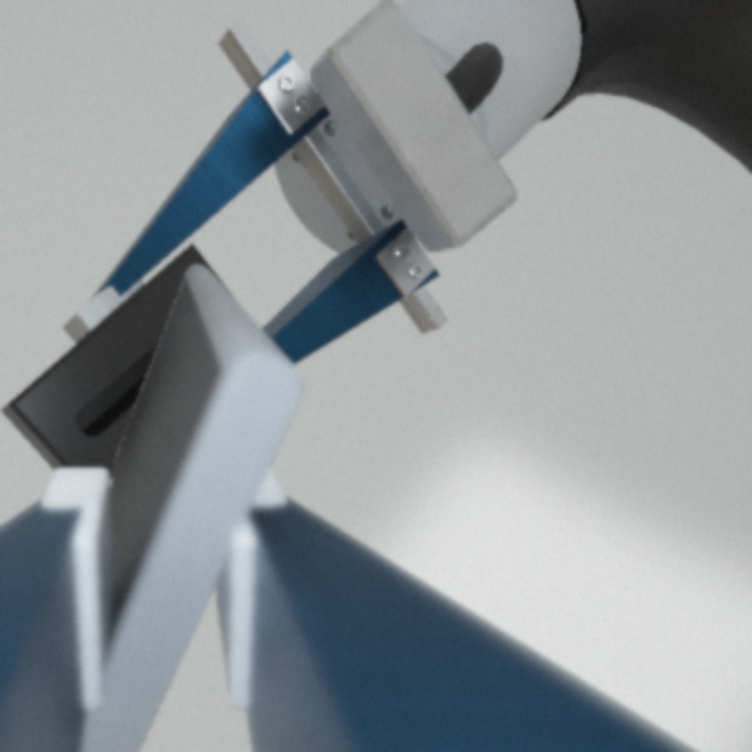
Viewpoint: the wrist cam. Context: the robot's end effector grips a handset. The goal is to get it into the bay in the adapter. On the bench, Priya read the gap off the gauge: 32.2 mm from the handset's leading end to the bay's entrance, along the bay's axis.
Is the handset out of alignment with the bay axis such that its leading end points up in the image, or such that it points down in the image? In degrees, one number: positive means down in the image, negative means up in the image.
-15
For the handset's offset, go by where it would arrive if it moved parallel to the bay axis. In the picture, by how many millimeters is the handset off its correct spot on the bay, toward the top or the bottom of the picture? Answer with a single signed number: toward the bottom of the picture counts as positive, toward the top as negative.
+4 mm
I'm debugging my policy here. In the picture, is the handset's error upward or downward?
Downward
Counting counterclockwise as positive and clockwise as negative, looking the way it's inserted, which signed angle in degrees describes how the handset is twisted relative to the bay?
30°
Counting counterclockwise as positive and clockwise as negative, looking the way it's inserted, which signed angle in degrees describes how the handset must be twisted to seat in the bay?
-30°
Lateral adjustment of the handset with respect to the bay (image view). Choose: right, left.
Right
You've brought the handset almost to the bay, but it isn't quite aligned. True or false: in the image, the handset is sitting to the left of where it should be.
True
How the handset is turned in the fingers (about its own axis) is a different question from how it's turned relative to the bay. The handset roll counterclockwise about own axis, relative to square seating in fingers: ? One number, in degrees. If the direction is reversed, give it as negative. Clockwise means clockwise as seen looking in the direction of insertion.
-22
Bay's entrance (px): (153, 367)
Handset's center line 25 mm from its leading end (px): (162, 391)
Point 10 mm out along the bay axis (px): (161, 364)
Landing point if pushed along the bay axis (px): (136, 380)
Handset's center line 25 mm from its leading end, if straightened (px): (188, 362)
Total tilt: 21°
